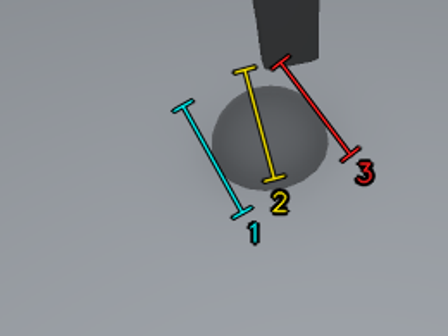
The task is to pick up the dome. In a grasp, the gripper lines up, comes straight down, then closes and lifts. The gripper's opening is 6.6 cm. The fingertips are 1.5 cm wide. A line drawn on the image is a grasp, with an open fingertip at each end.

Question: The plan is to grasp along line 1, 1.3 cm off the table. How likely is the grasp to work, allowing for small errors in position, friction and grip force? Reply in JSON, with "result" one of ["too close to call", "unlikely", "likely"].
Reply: {"result": "unlikely"}
